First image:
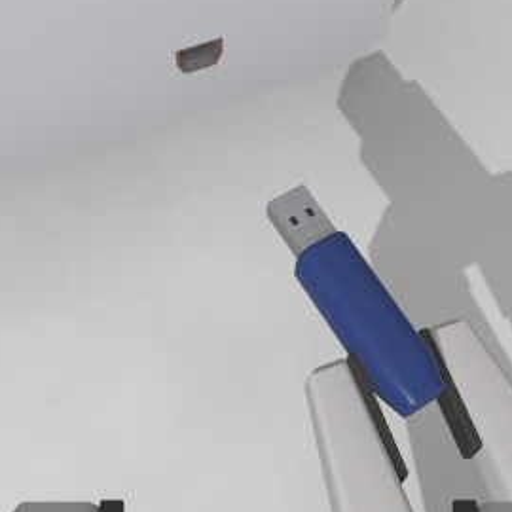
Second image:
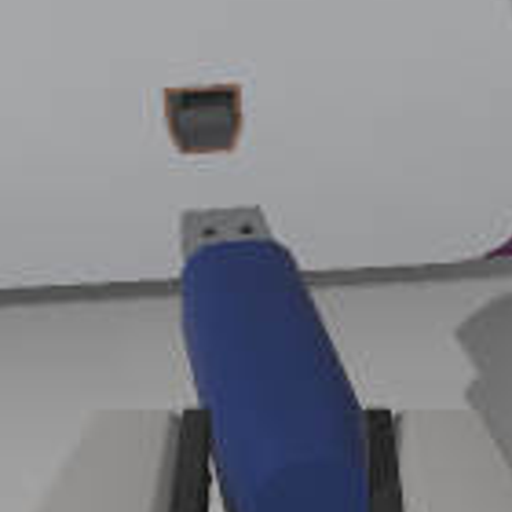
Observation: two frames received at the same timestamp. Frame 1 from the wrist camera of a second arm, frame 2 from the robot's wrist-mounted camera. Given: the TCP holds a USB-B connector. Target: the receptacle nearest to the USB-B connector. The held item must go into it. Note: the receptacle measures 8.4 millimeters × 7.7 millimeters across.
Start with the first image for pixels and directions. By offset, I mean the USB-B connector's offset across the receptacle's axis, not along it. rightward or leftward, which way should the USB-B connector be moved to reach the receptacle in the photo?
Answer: leftward
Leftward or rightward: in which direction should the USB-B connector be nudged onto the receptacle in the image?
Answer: Leftward
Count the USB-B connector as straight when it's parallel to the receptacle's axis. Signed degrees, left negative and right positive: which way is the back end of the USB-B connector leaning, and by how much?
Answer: +11°
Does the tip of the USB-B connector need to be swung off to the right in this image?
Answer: Yes.
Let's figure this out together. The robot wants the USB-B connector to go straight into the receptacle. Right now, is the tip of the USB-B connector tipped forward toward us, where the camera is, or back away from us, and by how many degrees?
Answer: Forward toward us, 2 degrees.
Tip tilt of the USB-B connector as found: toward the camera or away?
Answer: As found, the tip is tilted 2° toward the camera.
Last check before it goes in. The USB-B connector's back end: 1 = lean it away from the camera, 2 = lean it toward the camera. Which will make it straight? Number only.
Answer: 2
